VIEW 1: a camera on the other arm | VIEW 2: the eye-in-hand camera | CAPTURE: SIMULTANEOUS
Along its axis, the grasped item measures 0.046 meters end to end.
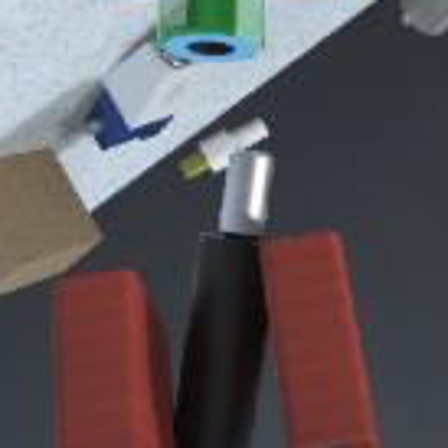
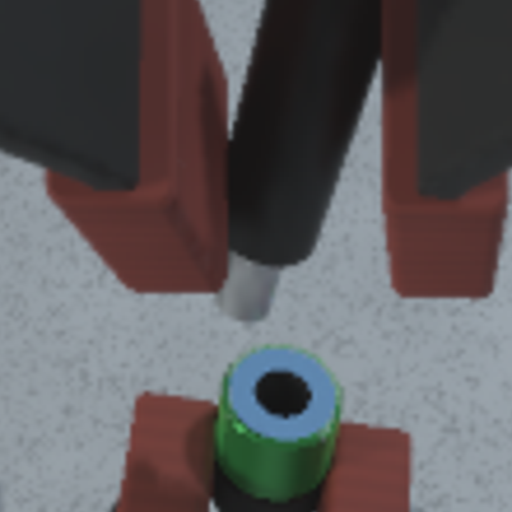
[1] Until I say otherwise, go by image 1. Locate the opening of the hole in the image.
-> (210, 48)
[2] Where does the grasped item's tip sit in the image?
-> (252, 151)
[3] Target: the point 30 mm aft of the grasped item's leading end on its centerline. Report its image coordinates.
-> (218, 391)
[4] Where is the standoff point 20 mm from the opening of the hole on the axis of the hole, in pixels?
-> (205, 208)
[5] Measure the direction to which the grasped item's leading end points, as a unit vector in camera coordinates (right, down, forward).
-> [0.14, -0.99, -0.01]
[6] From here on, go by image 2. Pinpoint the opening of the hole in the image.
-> (282, 393)
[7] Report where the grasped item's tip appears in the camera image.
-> (240, 307)
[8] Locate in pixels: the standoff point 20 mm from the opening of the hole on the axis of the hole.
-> (302, 280)
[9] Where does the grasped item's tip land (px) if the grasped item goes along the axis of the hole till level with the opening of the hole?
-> (233, 377)
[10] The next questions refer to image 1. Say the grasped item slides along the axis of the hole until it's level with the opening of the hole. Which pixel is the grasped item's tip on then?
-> (255, 52)
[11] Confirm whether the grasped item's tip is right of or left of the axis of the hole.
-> right
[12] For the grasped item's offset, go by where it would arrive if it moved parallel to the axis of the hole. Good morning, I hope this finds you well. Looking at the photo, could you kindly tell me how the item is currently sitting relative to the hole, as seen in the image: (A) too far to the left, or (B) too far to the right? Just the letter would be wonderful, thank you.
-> B
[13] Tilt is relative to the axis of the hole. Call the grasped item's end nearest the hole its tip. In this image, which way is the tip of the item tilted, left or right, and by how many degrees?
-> Right, 6 degrees
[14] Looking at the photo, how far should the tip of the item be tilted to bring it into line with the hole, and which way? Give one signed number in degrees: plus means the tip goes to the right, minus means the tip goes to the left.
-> -6°
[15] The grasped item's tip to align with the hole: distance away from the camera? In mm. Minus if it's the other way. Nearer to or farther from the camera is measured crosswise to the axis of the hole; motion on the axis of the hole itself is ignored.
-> -1
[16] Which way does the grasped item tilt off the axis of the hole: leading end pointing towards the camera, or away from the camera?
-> towards
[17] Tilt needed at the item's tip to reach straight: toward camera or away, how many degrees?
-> Away, 9°
